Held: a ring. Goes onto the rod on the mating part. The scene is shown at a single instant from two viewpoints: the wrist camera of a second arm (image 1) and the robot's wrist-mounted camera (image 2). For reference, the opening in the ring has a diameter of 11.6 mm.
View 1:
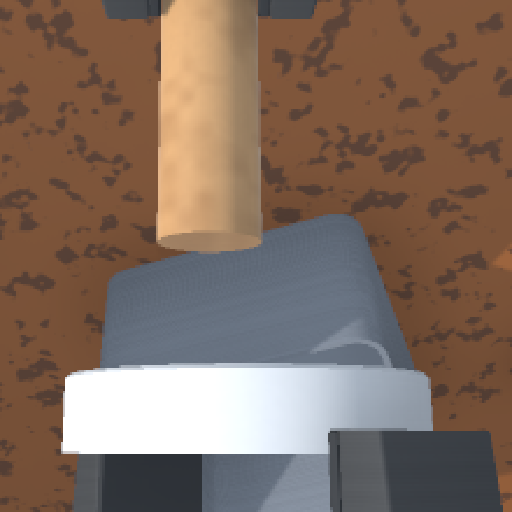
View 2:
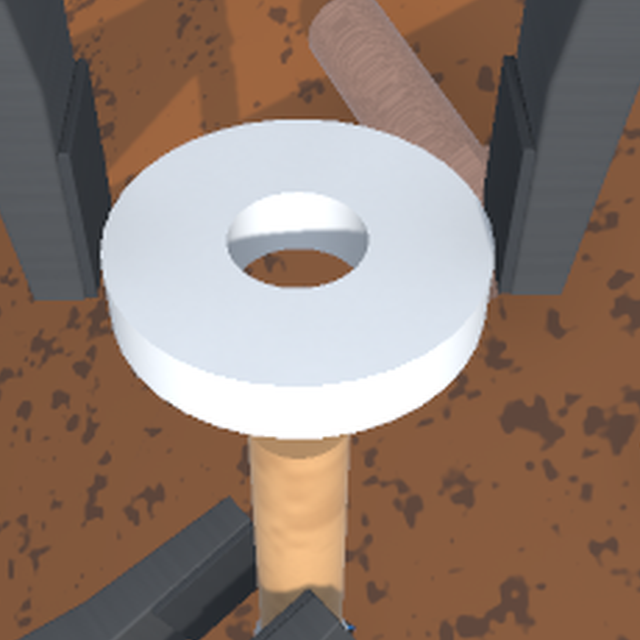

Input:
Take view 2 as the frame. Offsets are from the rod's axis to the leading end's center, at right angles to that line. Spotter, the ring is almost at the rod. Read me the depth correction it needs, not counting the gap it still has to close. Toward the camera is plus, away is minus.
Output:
+4 mm

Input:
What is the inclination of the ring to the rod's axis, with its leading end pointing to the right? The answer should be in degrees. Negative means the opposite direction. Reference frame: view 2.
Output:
0.0
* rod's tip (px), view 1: (209, 242)
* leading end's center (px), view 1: (246, 376)
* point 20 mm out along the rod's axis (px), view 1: (209, 477)
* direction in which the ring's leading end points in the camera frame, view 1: [0.00, -0.95, 0.32]
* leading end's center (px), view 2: (298, 294)
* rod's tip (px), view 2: (298, 417)
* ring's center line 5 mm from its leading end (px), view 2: (297, 250)
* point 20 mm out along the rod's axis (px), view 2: (296, 254)
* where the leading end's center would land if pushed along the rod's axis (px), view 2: (299, 383)
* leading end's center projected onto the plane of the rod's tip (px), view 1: (244, 247)

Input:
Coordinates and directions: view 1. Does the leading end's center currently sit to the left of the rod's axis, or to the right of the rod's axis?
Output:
right
